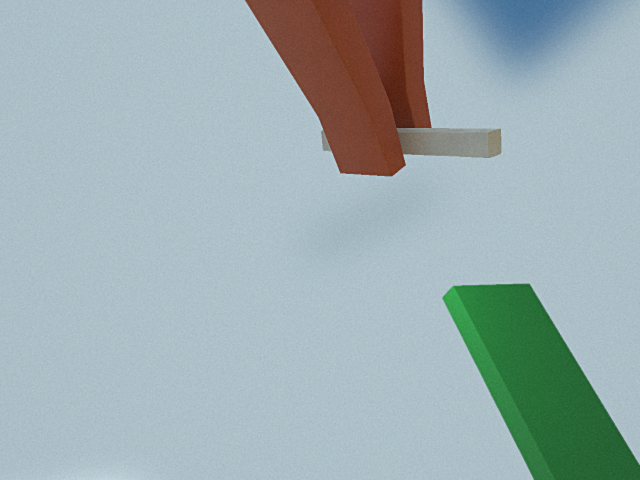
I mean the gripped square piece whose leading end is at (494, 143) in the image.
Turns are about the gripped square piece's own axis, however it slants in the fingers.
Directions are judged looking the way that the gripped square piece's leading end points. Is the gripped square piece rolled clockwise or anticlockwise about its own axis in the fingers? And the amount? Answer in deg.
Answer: Anticlockwise, 16°

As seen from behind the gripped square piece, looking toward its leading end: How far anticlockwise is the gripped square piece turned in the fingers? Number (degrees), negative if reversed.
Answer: 16

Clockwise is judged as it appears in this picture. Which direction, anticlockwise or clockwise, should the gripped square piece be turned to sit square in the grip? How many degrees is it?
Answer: Anticlockwise, 16°

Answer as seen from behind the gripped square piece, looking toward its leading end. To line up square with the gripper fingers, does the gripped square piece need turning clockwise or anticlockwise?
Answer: Clockwise

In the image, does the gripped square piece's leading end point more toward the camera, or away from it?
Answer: Toward
